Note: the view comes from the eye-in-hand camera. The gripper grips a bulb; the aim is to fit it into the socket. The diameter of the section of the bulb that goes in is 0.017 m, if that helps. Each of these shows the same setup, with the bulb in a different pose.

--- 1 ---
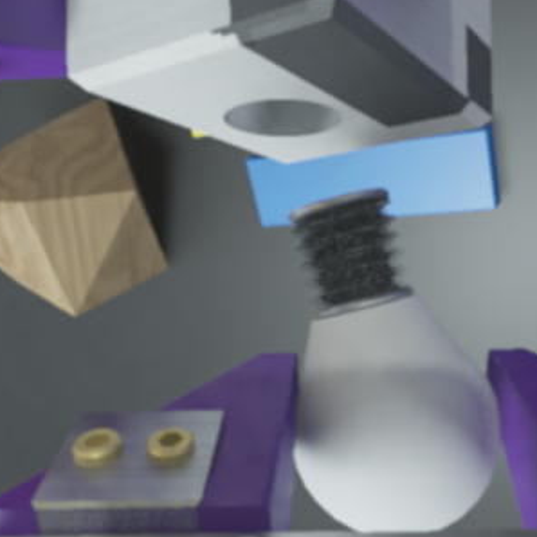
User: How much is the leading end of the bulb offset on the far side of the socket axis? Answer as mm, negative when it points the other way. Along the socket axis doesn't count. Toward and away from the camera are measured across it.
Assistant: +2.7

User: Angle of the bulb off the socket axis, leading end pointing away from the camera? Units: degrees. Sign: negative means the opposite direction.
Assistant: -4
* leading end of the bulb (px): [337, 201]
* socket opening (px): [283, 119]

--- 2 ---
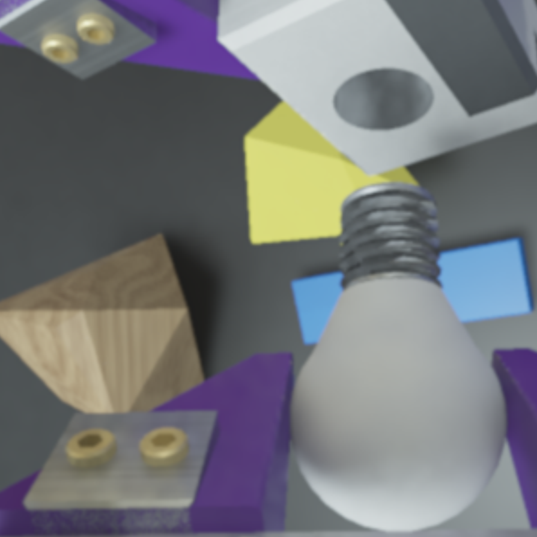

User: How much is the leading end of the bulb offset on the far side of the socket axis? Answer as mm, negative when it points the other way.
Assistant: 0.0

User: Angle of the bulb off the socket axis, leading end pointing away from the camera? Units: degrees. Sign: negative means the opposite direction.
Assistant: 0
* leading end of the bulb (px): [387, 205]
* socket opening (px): [383, 101]

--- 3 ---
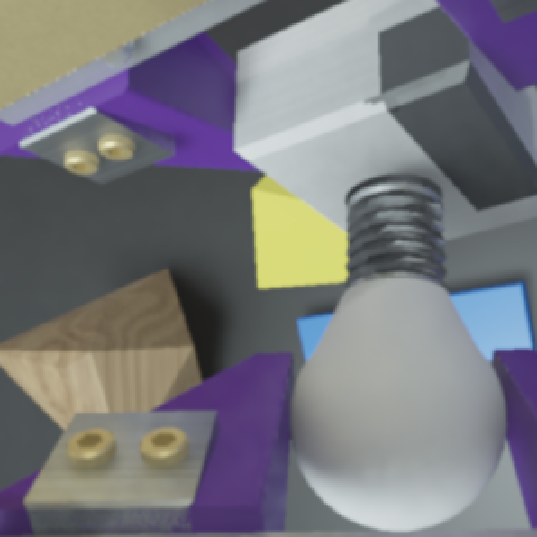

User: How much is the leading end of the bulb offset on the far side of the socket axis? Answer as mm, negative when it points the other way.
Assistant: -8.4

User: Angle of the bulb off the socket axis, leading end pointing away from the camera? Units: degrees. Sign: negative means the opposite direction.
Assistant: +1
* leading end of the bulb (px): [394, 205]
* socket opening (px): [393, 199]

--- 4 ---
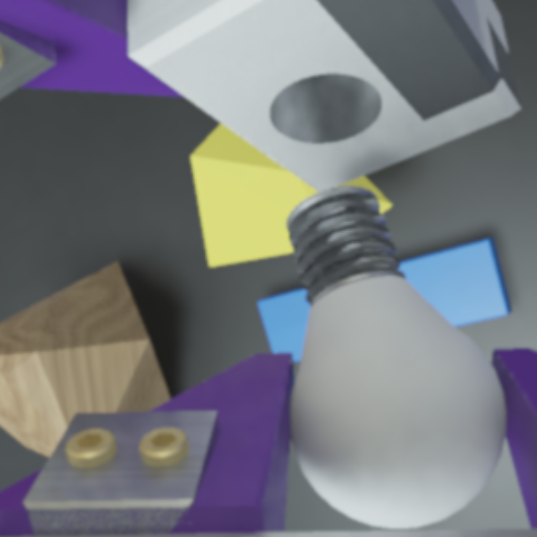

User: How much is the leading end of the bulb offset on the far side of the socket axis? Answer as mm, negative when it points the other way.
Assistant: +12.1

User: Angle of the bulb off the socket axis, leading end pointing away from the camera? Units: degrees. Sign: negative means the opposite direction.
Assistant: 0
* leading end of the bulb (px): [331, 211]
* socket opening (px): [325, 111]

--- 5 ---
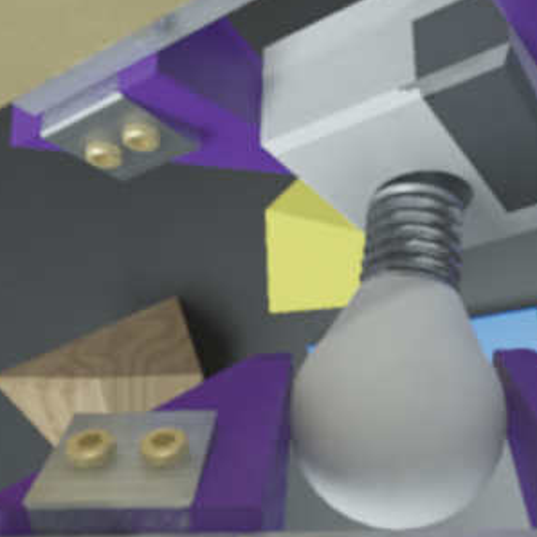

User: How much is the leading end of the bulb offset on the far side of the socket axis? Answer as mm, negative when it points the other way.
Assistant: -4.0

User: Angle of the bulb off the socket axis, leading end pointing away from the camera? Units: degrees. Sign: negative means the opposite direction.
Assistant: 0
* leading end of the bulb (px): [415, 208]
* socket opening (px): [422, 199]

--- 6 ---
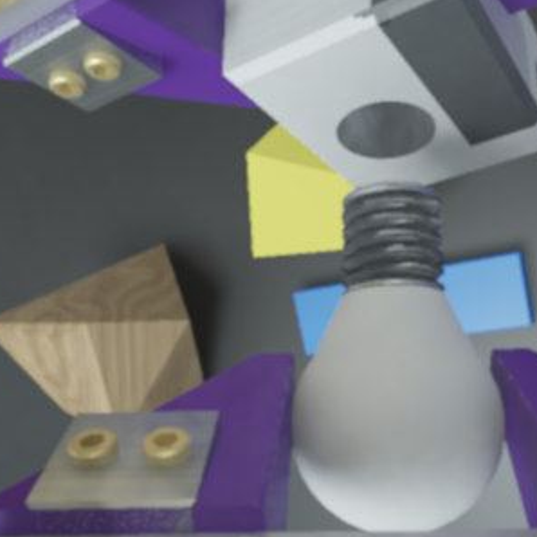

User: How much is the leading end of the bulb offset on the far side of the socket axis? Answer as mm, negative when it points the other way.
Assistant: -6.2

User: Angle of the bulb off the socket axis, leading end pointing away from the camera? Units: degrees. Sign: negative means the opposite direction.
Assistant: -7
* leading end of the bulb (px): [390, 199]
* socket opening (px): [385, 131]

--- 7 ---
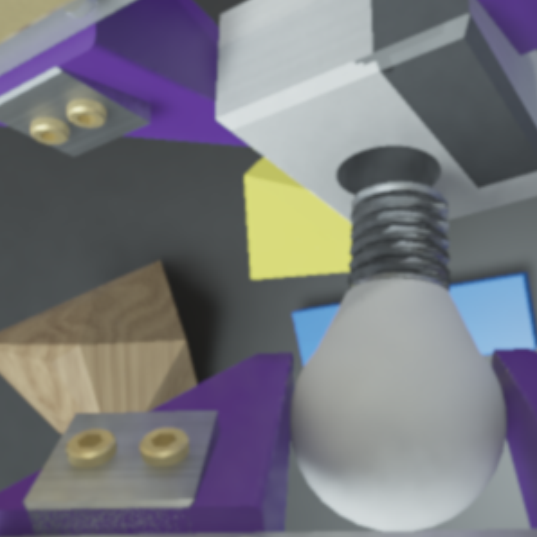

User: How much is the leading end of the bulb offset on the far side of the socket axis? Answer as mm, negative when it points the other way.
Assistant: +0.3

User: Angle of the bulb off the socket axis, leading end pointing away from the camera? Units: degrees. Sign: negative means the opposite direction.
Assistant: -1
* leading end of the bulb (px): [399, 204]
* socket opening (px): [388, 174]

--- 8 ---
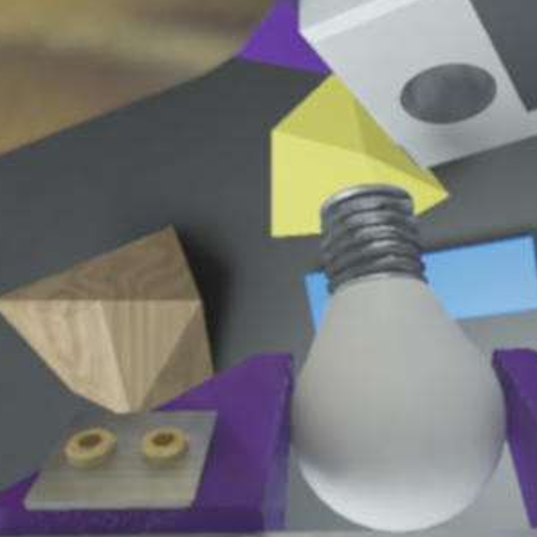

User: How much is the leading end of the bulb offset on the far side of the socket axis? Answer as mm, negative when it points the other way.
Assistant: -6.3

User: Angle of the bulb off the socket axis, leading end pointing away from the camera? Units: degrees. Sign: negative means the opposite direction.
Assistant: -1
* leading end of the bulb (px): [365, 206]
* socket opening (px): [448, 95]
